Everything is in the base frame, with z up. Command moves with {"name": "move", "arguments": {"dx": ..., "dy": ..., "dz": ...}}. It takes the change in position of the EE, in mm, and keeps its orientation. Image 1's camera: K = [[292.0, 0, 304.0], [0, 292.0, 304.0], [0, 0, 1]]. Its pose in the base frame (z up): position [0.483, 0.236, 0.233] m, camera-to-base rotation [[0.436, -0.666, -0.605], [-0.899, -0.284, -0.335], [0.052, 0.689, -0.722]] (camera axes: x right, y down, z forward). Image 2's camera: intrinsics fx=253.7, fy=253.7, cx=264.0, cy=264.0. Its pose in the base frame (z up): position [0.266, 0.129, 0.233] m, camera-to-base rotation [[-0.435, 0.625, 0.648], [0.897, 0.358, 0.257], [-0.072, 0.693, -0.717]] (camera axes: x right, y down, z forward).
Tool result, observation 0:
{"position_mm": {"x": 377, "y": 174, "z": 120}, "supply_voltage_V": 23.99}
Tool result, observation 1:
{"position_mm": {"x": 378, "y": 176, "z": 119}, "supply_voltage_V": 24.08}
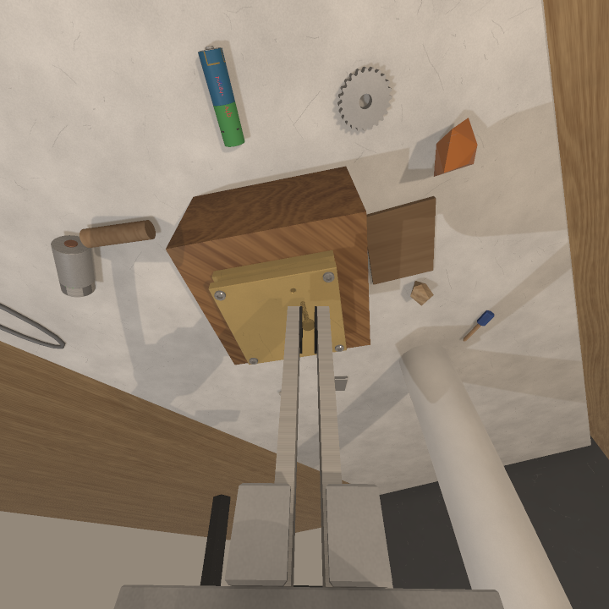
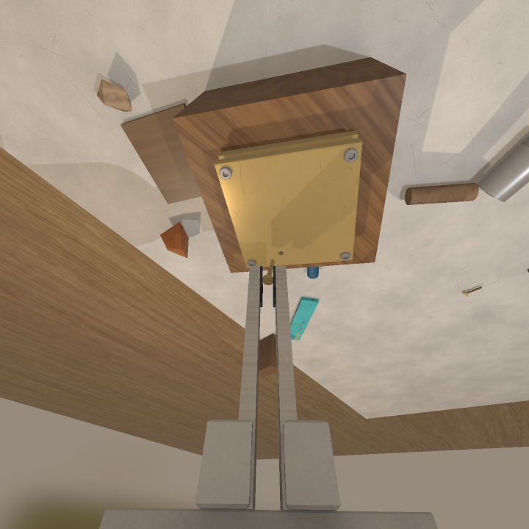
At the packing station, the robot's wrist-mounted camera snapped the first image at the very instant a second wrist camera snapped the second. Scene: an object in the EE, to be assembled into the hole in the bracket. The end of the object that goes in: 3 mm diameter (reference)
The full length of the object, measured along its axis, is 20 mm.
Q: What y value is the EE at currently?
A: 176
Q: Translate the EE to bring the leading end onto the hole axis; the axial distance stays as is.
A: {"name": "move", "arguments": {"dx": -1, "dy": 5, "dz": 0}}
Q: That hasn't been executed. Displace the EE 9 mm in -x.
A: {"name": "move", "arguments": {"dx": -9, "dy": 0, "dz": 0}}
